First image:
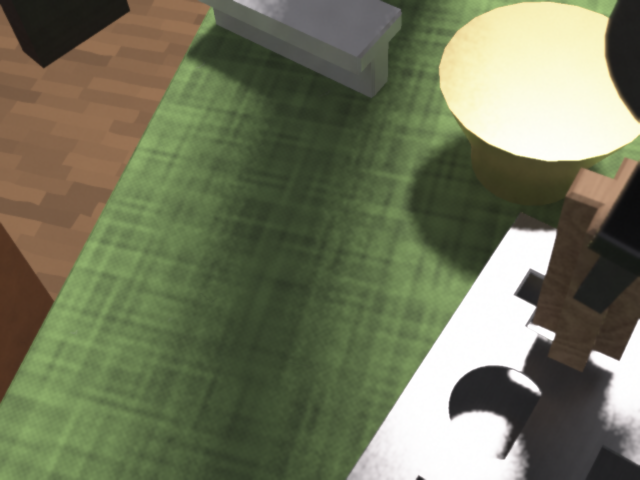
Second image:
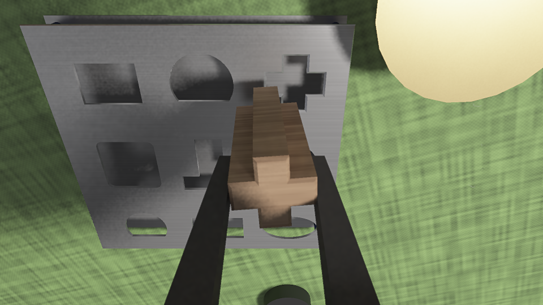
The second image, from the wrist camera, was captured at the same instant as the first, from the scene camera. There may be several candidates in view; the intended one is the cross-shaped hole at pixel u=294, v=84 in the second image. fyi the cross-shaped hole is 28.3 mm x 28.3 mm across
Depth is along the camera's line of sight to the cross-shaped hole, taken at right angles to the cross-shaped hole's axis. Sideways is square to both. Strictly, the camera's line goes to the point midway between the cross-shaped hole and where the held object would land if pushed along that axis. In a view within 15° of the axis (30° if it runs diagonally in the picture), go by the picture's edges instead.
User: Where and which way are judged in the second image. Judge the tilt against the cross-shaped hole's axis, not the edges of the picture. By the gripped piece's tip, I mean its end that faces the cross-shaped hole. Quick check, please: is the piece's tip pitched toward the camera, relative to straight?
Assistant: No

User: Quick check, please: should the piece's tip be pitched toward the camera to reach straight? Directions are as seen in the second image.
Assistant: Yes

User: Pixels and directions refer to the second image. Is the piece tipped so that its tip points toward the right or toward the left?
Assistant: Its tip points toward the left.

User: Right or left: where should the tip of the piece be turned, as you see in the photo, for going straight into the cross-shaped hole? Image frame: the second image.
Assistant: right

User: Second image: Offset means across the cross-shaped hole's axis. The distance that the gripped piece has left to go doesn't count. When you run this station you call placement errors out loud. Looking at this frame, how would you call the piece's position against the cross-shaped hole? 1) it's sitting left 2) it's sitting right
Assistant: 1

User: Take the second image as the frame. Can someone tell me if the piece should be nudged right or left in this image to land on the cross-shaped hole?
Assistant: It should be nudged right.

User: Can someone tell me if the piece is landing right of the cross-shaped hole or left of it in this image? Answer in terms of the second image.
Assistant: It's landing left of it.

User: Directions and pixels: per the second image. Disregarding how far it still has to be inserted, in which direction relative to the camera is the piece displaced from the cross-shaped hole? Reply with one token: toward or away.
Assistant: away

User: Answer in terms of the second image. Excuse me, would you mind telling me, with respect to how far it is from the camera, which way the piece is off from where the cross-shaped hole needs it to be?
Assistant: Too far from the camera

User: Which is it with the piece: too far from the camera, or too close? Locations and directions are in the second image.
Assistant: Too far from the camera, 9.4 mm.

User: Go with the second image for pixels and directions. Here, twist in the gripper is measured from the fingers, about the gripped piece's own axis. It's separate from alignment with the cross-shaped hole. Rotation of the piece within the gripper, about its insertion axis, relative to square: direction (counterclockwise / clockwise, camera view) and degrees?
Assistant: counterclockwise, 3°

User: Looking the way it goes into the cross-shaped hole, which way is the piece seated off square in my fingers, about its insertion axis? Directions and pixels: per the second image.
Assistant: Counterclockwise

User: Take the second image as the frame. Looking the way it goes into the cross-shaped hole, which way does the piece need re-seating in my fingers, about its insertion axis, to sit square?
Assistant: Clockwise

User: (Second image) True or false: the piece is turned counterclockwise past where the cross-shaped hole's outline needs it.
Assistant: True

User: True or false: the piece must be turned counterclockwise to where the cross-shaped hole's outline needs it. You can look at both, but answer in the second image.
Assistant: False

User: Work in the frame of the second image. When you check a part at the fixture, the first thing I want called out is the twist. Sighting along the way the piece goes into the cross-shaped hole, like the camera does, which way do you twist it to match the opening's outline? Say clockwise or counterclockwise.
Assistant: clockwise
